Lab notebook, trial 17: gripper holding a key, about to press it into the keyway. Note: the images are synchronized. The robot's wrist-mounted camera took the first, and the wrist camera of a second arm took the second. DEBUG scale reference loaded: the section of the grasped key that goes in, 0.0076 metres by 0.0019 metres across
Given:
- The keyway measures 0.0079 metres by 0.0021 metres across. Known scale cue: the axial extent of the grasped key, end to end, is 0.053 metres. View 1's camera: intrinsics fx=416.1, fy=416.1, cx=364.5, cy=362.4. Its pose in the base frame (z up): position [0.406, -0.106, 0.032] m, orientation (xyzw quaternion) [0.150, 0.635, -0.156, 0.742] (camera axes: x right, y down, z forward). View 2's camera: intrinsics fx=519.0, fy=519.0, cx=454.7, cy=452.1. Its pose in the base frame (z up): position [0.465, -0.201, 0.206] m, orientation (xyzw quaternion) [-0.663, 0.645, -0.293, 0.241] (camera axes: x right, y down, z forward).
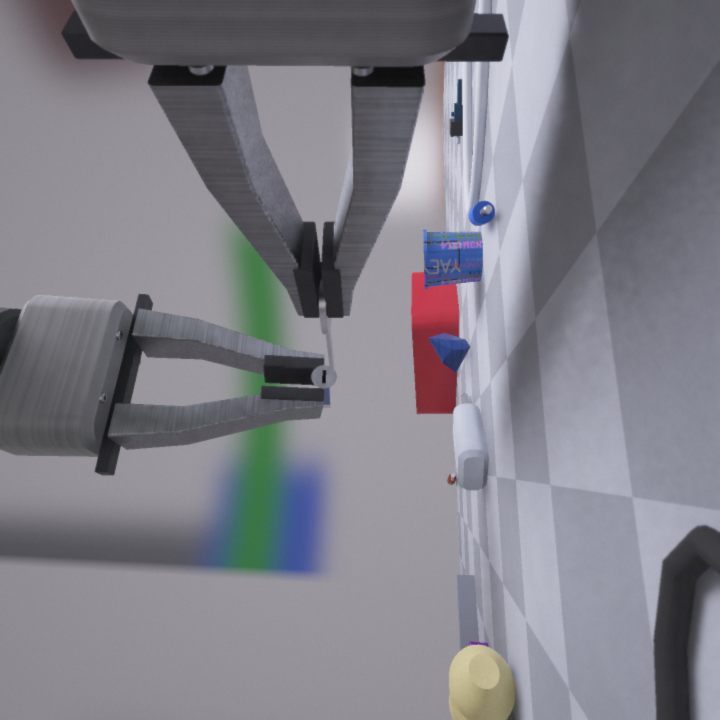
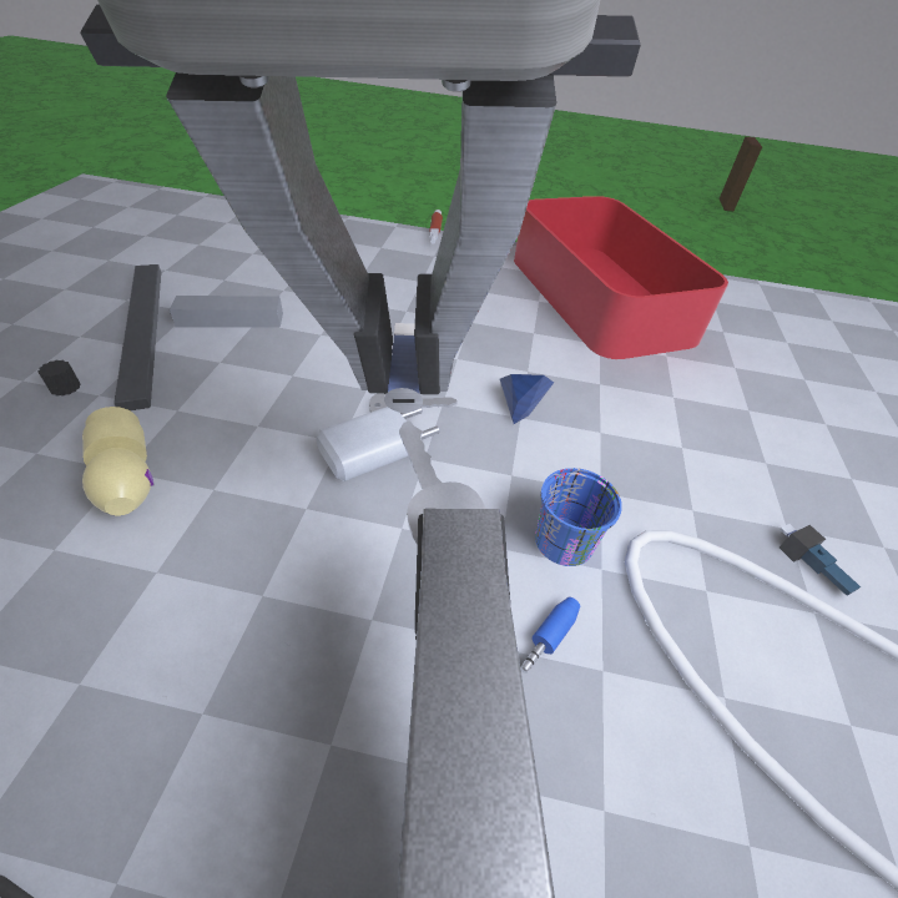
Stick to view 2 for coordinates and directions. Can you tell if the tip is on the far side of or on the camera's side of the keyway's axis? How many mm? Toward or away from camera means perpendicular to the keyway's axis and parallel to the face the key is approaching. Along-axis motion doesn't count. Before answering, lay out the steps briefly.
View 2: tip at (406, 423), keyway at (403, 400)
View 1: tip at (332, 369), keyway at (324, 376)
Let g be the gap along the axis, d the offset away from view 2's camera, and s the offset to the right in view 2
s ≈ 1.7 mm
In view 2 it looks 7.8 mm out along the axis: 0.78 g + 0.63 d = 7.8
In view 1 it looks 4.8 mm across the axis (right is positive): 0.97 d + 0.24 s = 4.8
Solving: g = 6.3 mm, d = 4.5 mm
Final answer: 4.5 mm to the far side
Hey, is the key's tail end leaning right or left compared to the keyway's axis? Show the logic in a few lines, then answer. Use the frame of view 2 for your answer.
Tip at (406, 423)
30 mm back along its center line: (435, 490)
If it were straight, that would be at (401, 498)
The difference has a component of 33.9 px right
At about 3.13 px/mm, that's 33.9 / 3.13 = 10.8 mm
Its tail end leans asin(10.8 / 30) = 21° that way, so its tip points left
Final answer: Right
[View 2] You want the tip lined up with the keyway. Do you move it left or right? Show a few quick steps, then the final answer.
Tip at (406, 423), keyway at (403, 400)
Gap along the axis ≈ 6.4 mm
Pushed straight in, it lands at (407, 409)
Its miss has a component of 4.9 px right
Scale that way ≈ 2.83 px/mm
Offset = 4.9 / 2.83 = 1.7 mm
Final answer: Left
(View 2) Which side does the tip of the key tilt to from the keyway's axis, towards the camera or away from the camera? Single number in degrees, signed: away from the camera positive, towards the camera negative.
6
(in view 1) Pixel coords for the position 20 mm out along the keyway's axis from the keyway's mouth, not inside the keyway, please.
(322, 360)
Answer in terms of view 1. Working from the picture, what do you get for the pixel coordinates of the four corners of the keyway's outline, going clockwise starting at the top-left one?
(322, 370), (326, 370), (326, 383), (322, 383)
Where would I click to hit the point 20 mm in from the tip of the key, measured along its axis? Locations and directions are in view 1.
(329, 340)
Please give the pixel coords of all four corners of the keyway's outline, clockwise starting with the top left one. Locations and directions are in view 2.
(392, 398), (414, 399), (415, 402), (392, 402)
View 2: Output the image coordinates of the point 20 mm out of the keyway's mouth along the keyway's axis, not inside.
(399, 448)
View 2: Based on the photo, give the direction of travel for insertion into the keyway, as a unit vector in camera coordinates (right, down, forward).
[0.01, -0.83, 0.55]
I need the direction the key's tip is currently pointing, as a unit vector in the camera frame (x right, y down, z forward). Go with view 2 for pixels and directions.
[-0.36, -0.75, 0.56]
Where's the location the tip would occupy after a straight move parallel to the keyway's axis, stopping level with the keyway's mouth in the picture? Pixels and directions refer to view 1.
(332, 374)
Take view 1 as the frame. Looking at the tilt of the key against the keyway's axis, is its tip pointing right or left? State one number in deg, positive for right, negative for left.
1
